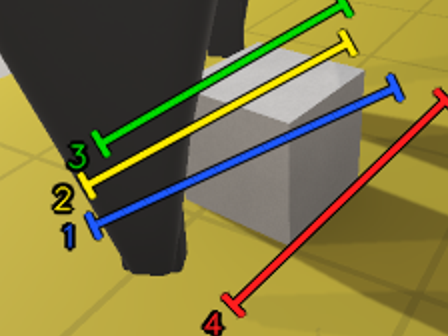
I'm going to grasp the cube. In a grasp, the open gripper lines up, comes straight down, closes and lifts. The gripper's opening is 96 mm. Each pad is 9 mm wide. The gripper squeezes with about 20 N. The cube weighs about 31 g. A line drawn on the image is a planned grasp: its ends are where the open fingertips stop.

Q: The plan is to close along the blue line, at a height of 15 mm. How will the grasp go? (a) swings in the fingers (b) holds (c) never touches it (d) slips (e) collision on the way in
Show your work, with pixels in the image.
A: Open fingertips: [93, 225] and [395, 87]
Way in: clear.
The fingers overlap it by 18 mm from their tips.
Width at the pads: 34 mm
Once gripped, the pads press on it about 10° from head-on.
Weight: about 31 g
Center of mass: [272, 136], 1 mm horizontally from the middle of where it's gripped
The pads can hold that.
Answer: b
